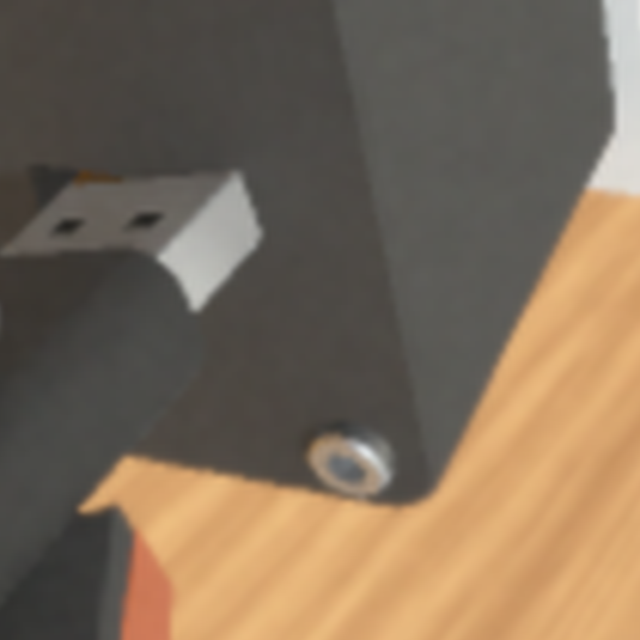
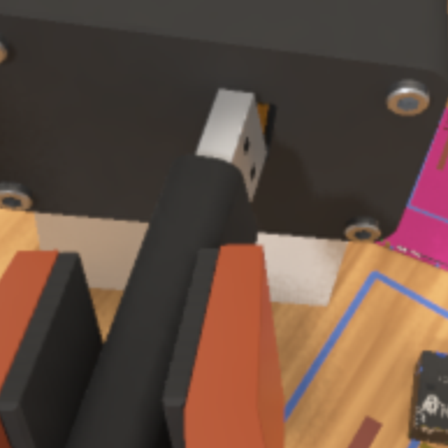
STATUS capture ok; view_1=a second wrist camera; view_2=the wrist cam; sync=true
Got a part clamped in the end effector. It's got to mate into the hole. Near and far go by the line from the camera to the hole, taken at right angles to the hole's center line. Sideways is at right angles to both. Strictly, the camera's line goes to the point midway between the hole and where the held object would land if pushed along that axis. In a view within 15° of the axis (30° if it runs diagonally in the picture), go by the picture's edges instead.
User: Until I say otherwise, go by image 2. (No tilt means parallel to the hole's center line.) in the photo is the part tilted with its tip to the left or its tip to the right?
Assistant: right

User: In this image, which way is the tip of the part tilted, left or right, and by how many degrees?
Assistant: Right, 11.5 degrees

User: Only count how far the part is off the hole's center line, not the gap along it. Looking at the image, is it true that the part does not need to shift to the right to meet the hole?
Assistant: No

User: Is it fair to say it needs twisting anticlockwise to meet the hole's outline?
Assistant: No

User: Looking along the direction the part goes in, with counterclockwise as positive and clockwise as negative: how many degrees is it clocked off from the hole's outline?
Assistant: 13.4°

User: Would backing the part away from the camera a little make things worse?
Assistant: No

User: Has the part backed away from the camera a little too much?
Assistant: No

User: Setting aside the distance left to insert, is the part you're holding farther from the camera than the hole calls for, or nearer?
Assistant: Nearer
